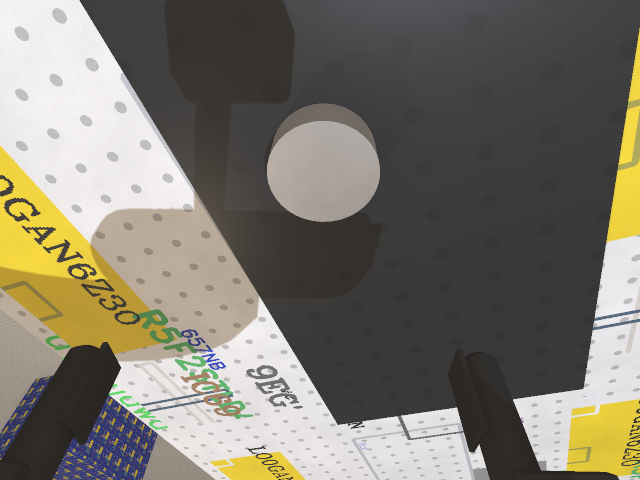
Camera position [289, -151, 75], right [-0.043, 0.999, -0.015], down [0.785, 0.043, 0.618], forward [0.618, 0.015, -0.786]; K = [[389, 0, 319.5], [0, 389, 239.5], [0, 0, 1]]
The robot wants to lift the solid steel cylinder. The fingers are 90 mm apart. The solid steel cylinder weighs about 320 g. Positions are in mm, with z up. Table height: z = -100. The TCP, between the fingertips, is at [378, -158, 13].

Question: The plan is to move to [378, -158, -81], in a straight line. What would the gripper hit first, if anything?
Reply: Nothing
